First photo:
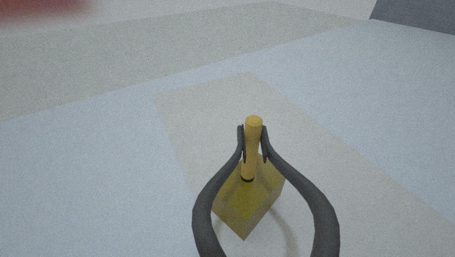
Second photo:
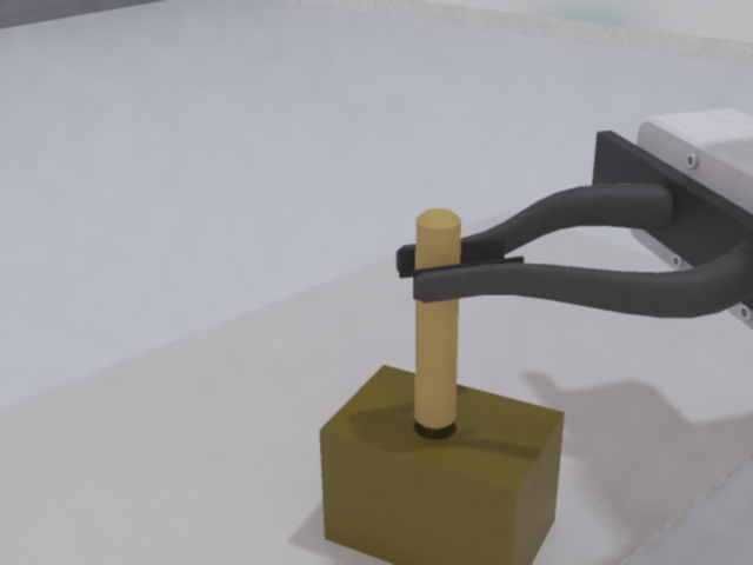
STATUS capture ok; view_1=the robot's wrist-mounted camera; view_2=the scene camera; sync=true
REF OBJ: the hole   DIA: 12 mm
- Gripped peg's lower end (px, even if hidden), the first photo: x=247, y=175
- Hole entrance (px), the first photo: x=247, y=176
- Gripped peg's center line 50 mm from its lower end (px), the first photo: x=252, y=132
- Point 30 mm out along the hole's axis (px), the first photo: x=250, y=153
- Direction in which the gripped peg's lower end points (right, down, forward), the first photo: [0.00, 0.74, 0.67]
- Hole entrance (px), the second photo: x=435, y=427
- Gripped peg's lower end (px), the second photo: x=435, y=420
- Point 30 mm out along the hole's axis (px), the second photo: x=436, y=333
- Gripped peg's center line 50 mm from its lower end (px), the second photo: x=437, y=257
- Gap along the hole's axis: 2 mm
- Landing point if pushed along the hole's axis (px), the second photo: x=435, y=427
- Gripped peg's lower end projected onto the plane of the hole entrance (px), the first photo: x=247, y=176
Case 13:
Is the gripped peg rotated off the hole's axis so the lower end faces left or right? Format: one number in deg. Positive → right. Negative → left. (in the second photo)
0.0
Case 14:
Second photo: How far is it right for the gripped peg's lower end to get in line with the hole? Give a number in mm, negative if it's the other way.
0
